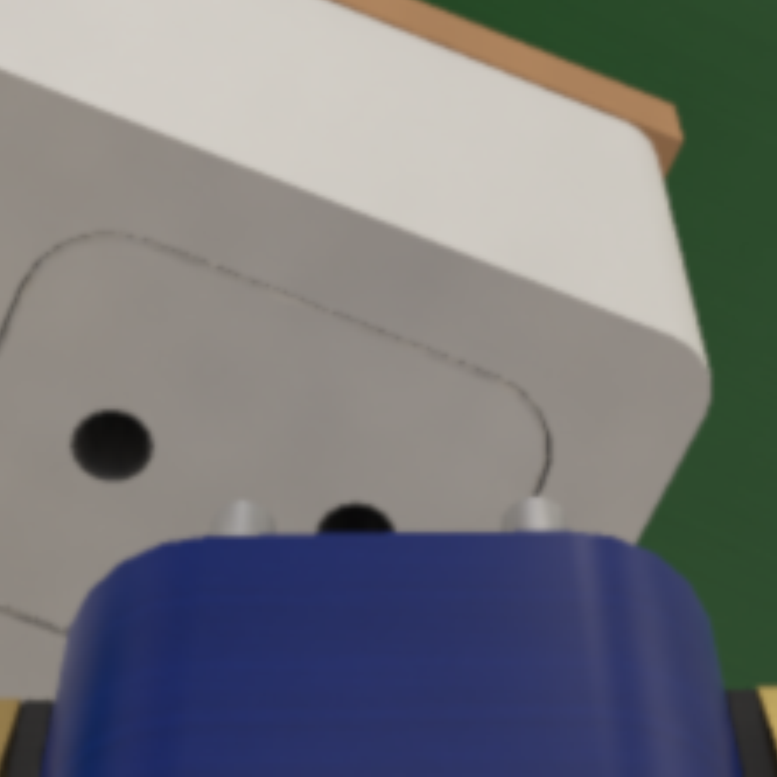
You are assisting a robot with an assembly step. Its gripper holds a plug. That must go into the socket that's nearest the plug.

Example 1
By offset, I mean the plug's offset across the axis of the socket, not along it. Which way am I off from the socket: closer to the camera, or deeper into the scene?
Closer to the camera.
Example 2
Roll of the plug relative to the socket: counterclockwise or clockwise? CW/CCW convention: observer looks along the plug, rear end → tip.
Counterclockwise
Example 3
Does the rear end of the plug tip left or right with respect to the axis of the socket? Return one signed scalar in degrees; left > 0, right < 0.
0
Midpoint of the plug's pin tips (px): (388, 523)
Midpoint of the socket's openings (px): (234, 492)
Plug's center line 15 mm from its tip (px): (390, 678)
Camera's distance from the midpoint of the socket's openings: 17.7 cm
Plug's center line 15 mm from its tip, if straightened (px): (388, 676)
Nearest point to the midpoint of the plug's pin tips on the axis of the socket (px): (221, 615)
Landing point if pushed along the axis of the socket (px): (388, 405)
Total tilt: 1 degree
